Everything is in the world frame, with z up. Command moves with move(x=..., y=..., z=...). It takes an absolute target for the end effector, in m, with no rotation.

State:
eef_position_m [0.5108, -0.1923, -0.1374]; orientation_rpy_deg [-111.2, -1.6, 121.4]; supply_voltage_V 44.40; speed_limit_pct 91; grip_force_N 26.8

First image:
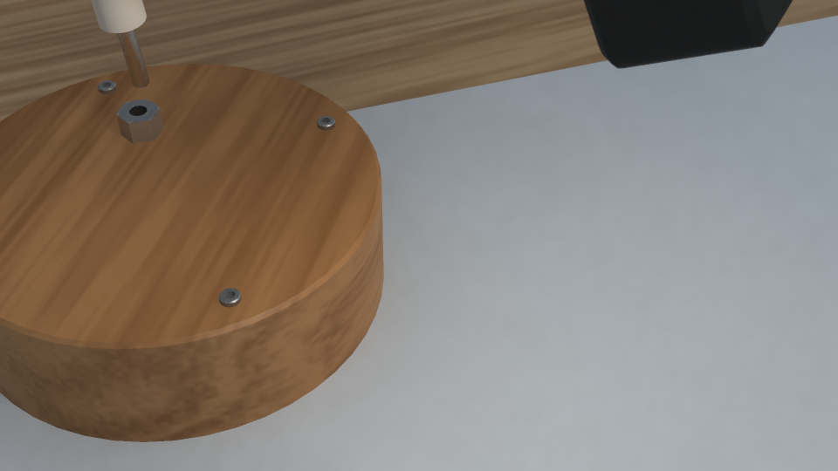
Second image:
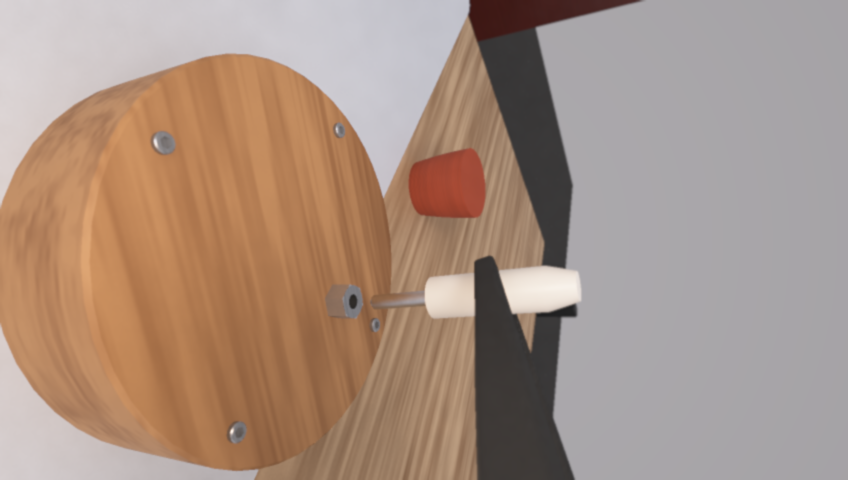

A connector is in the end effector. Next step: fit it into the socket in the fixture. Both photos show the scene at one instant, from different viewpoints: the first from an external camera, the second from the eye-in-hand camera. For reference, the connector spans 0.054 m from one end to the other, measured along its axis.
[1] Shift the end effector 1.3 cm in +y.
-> move(x=0.5108, y=-0.1793, z=-0.1374)

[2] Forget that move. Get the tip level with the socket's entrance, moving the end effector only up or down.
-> move(x=0.5108, y=-0.1923, z=-0.1462)
